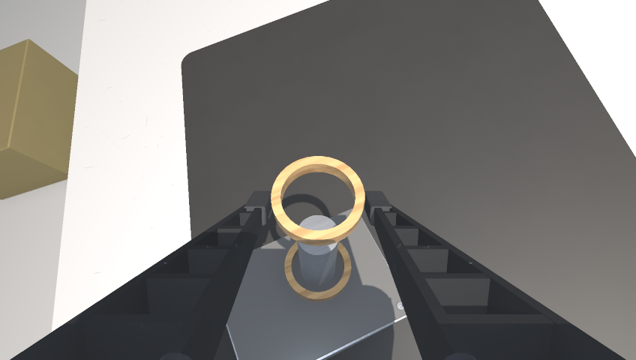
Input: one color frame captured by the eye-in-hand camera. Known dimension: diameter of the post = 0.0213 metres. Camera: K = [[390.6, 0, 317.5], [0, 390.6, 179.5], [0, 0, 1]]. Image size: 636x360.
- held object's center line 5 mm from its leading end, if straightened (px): (317, 197)
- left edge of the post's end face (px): (296, 234)
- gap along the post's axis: 2.50 cm
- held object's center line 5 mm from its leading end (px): (318, 197)
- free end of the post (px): (317, 234)
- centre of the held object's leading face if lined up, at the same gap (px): (317, 213)
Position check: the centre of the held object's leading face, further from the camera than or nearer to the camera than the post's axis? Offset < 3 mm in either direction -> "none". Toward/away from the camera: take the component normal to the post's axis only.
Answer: further
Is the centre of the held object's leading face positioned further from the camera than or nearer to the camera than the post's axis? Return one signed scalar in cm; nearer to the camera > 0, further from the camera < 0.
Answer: -0.53
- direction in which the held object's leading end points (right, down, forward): [0.00, 0.49, 0.87]
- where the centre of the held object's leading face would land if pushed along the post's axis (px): (317, 224)
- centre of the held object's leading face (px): (317, 202)
